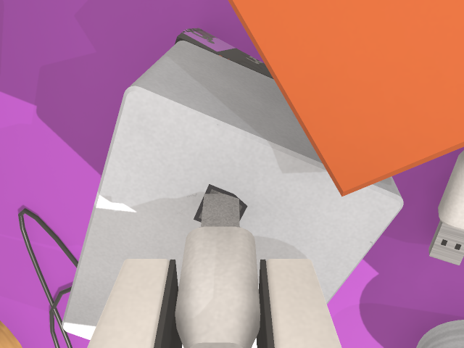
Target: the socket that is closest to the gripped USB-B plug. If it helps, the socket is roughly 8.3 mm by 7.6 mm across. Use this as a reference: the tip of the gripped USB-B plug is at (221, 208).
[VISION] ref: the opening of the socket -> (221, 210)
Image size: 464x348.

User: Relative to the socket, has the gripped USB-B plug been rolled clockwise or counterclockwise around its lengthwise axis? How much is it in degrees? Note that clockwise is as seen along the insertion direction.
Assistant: Counterclockwise, 22°

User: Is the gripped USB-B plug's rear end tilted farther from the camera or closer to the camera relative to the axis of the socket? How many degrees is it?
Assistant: Farther, 1°

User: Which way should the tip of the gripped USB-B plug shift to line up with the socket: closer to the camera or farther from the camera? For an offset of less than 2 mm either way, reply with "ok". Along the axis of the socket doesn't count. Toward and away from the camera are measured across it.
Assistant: ok

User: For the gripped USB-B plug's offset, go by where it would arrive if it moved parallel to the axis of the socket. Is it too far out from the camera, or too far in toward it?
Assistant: Too far in toward the camera, 0.8 mm.

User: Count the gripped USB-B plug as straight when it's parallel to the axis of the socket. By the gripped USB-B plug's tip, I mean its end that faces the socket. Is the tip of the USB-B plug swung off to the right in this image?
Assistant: No.
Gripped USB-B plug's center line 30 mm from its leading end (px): (217, 328)
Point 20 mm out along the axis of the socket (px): (206, 275)
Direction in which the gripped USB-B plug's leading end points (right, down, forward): [0.00, -0.53, 0.85]
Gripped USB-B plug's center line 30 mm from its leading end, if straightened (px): (196, 322)
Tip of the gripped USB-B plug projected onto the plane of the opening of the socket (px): (222, 207)
